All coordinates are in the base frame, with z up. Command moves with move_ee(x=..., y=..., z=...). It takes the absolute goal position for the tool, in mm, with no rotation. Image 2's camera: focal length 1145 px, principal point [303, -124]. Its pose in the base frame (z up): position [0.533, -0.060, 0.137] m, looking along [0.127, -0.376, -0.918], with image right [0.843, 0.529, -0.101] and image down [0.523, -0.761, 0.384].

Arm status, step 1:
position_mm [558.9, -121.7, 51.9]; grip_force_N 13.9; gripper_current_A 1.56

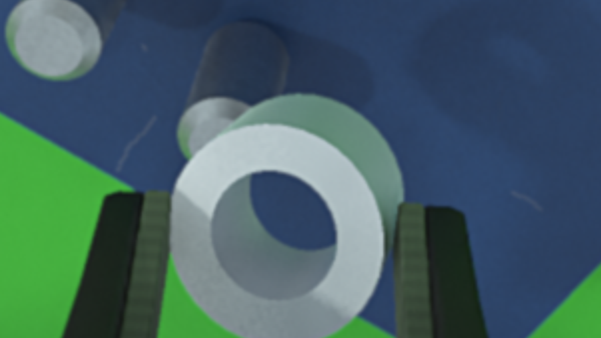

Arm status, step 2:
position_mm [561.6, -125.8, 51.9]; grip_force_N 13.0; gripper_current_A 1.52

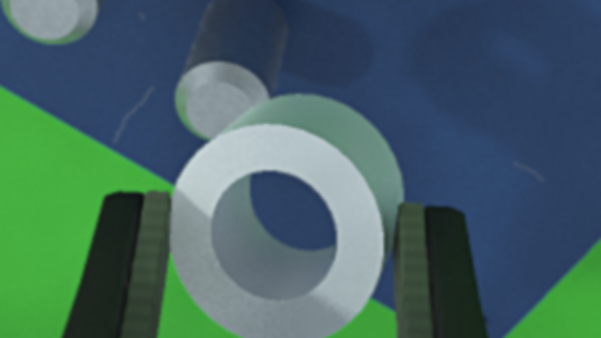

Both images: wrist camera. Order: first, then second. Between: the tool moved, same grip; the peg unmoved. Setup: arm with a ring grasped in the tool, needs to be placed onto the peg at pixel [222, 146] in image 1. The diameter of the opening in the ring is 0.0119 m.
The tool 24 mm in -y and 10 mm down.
move_ee(x=561.6, y=-149.8, z=41.9)

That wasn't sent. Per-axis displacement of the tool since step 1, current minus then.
[2.7, -4.1, 0.0]

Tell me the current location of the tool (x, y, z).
[561.6, -125.8, 51.9]
